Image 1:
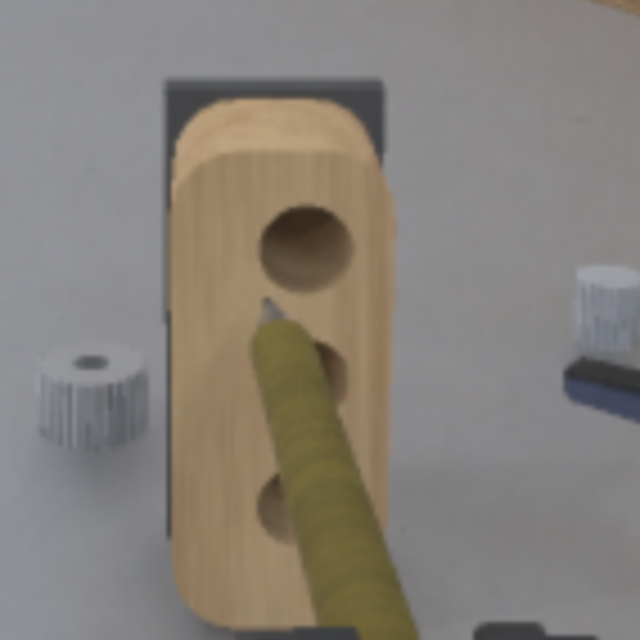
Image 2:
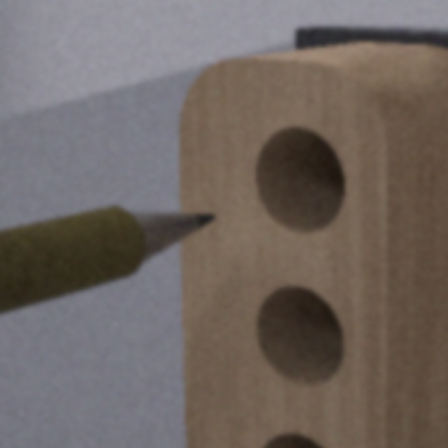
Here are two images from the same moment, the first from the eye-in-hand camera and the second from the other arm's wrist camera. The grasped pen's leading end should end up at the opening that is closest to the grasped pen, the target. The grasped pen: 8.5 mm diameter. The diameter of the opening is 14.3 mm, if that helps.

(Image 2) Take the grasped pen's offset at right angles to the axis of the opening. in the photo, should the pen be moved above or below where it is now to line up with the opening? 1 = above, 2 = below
1
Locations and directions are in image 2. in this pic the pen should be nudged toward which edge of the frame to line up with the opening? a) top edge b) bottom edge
a
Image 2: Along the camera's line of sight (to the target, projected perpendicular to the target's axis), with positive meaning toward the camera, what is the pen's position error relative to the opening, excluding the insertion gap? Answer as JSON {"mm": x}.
{"mm": -7.2}
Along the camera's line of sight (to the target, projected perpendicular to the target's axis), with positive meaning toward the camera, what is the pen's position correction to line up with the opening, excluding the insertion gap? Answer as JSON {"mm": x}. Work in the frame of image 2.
{"mm": 7.2}
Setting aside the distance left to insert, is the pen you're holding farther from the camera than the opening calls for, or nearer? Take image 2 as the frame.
Farther
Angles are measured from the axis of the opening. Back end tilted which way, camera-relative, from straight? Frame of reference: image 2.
Toward the camera.
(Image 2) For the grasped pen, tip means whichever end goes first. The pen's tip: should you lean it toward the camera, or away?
toward
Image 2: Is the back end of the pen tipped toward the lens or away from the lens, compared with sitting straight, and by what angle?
Toward the lens, 4°
